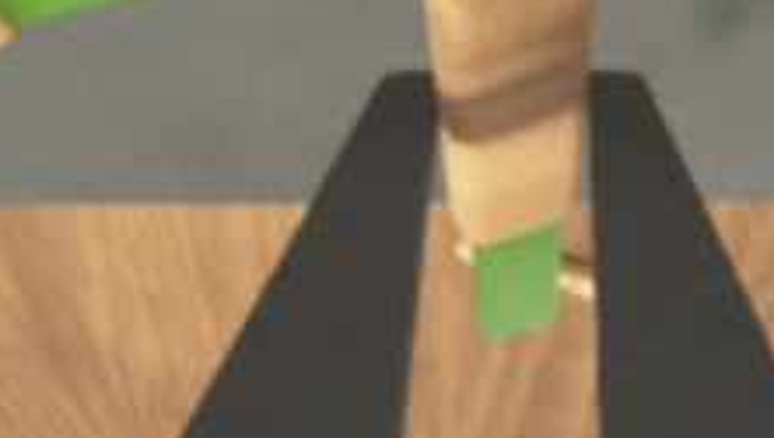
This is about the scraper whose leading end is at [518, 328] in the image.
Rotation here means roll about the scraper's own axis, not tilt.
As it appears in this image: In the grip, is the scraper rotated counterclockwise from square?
Yes
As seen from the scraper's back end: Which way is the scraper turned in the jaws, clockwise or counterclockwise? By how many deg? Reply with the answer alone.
Counterclockwise, 20°
